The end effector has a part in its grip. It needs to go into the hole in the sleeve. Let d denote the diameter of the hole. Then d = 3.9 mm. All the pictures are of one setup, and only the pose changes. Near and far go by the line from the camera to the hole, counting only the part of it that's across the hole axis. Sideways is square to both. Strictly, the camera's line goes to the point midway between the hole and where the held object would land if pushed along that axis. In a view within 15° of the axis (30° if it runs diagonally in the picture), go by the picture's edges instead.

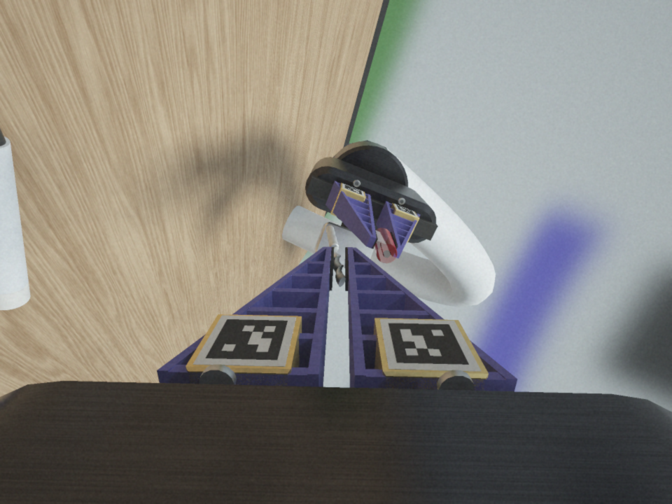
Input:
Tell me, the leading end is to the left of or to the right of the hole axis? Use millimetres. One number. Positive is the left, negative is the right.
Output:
24.8
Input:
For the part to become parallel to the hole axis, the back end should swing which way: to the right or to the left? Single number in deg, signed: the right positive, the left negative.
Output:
-6
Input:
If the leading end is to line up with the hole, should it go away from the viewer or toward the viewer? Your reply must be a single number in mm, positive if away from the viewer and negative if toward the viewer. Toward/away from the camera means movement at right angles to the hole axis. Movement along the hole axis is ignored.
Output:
17.1
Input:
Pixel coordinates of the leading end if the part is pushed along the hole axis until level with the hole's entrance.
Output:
(330, 226)
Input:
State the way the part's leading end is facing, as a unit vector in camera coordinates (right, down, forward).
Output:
[-0.09, -0.37, 0.93]
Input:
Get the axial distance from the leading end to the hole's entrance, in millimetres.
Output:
3.3 mm

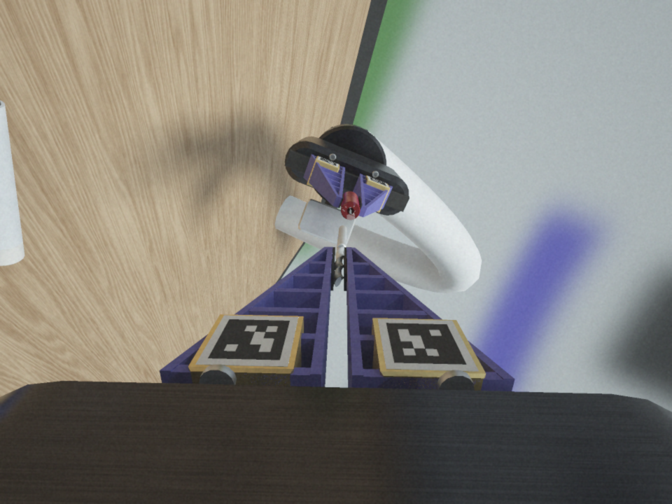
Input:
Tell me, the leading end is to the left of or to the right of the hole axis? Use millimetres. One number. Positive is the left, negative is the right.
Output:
4.0
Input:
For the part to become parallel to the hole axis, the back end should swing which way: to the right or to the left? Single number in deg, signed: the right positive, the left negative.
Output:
2
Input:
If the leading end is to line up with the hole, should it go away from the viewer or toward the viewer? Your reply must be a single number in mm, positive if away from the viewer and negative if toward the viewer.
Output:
-1.5
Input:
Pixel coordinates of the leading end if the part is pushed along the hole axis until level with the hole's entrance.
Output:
(342, 214)
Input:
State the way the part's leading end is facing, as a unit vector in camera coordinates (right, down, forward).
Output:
[0.04, -0.37, 0.93]
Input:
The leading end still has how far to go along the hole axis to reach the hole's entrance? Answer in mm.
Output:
Unclear from nearly end-on: roughly 17 to 36 mm. A side view would help.

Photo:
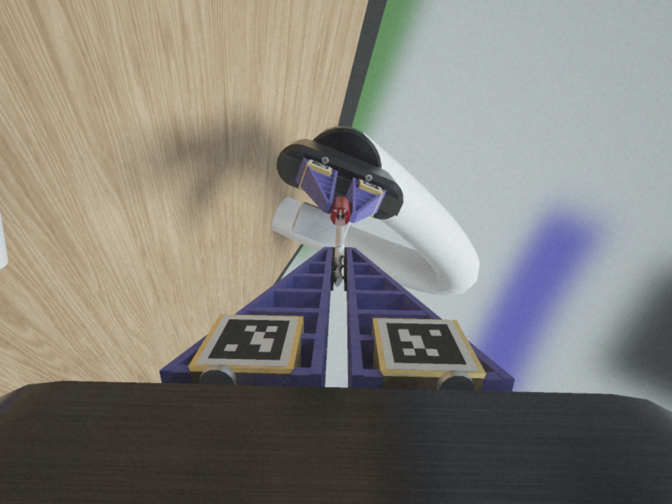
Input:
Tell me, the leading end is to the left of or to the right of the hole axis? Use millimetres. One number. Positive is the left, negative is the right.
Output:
0.0
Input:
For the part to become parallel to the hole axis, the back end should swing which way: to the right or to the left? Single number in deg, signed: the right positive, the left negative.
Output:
0
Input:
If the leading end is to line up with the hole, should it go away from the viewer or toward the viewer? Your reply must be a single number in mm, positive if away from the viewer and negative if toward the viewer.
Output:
0.0
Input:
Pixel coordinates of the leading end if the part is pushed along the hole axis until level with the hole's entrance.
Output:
(340, 217)
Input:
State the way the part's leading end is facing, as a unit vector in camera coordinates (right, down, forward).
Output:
[0.01, -0.37, 0.93]
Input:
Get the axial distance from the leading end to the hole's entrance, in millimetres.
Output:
19.8 mm

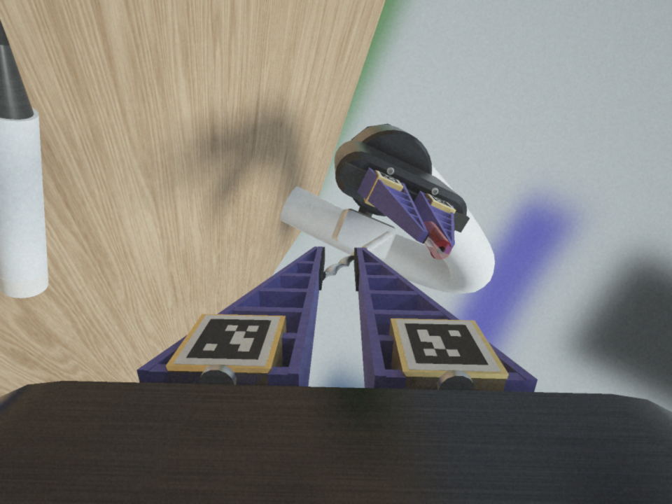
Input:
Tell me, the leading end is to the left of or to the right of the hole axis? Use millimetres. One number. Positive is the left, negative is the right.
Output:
16.9
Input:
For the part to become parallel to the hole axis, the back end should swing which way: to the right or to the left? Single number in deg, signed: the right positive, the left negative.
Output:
24
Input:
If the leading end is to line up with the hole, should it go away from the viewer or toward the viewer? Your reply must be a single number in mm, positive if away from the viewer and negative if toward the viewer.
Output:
19.7
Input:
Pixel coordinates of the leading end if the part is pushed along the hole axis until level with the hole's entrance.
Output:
(388, 234)
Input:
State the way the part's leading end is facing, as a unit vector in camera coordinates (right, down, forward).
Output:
[0.50, -0.29, 0.82]
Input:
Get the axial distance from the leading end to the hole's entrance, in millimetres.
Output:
0.9 mm

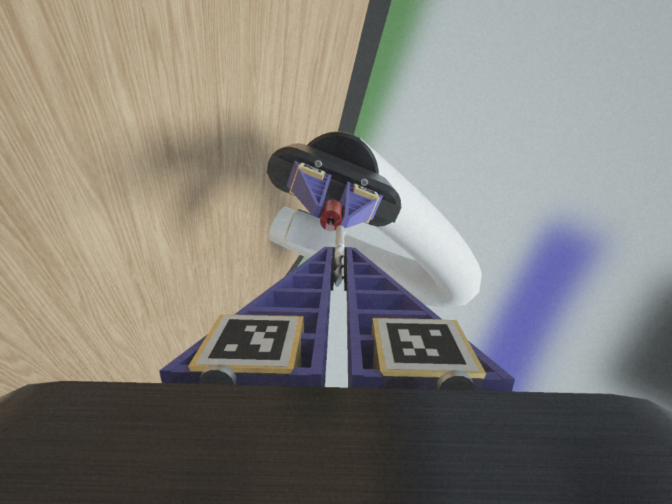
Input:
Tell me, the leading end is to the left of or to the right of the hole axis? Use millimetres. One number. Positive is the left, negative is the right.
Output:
-4.4
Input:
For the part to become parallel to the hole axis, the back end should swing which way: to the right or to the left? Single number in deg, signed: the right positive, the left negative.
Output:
0
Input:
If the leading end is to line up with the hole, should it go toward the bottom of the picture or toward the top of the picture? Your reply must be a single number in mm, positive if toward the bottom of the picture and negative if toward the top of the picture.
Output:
-2.5
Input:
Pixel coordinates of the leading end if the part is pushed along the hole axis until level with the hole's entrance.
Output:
(340, 226)
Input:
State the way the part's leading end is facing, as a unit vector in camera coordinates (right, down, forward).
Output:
[0.01, -0.37, 0.93]
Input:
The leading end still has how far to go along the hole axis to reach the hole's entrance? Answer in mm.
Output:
Unclear from nearly end-on: roughly 0 to 14 mm. A side view would help.
